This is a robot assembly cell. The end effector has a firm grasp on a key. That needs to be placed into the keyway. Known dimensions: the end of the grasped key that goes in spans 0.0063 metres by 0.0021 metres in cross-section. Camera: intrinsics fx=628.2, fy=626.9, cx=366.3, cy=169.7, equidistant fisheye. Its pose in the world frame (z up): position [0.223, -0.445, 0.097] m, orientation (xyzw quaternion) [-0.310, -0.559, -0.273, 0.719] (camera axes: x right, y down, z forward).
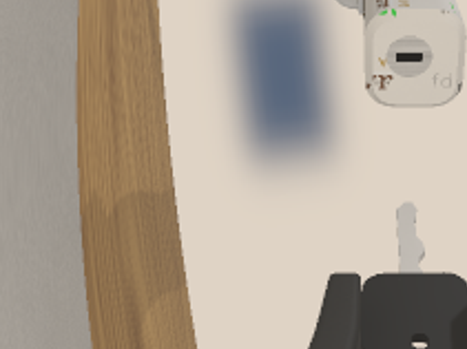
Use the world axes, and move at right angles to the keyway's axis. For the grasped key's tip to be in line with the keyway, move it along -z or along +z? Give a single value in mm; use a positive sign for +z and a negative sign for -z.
+1

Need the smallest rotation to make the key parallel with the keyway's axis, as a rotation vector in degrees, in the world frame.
[0, 0, 0]

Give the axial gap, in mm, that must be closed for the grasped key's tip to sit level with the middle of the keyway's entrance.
25 mm

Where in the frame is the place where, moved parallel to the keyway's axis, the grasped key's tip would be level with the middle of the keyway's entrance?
[403, 149]

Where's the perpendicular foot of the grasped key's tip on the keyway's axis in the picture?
[416, 105]

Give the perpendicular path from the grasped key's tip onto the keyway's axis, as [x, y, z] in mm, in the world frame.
[-5.9, -29.5, 0.7]

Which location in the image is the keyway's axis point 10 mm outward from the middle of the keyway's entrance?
[411, 75]

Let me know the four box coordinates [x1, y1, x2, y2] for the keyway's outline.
[396, 52, 422, 61]

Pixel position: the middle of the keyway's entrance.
[409, 56]

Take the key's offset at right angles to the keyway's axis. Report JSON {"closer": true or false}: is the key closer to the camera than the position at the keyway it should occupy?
{"closer": false}

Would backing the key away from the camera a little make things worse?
Yes

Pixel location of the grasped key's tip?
[408, 204]

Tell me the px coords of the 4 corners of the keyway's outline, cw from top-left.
[396, 52], [422, 52], [422, 61], [396, 61]
